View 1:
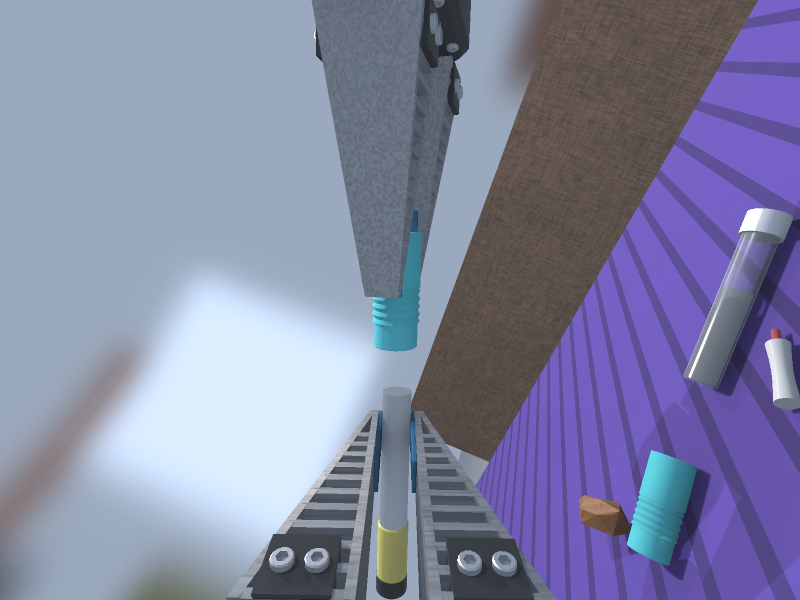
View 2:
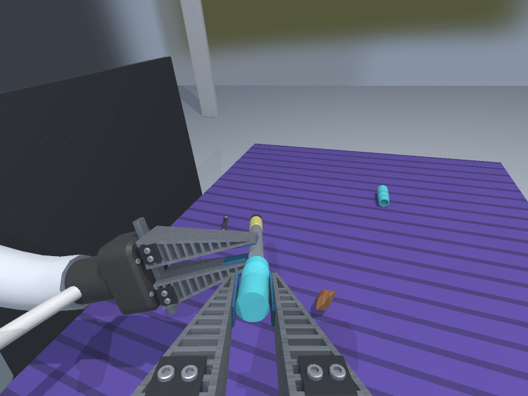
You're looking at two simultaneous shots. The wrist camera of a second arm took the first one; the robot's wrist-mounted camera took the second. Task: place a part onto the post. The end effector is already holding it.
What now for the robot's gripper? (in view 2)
Swing the part's rear end 3.4° right, pivoting on its leading end. Move the part 1.5 mm to the far side. Then slide it straight on.
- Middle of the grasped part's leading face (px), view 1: (395, 345)
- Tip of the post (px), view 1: (397, 391)
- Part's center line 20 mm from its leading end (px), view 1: (396, 300)
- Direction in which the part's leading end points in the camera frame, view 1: [-0.02, 0.99, 0.16]
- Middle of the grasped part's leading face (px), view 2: (256, 266)
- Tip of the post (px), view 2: (256, 256)
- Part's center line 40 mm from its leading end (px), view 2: (253, 298)
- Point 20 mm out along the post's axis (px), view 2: (256, 268)
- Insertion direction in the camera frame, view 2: [-0.03, -0.25, 0.97]
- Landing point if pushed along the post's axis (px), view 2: (256, 254)
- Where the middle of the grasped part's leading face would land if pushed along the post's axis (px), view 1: (394, 390)
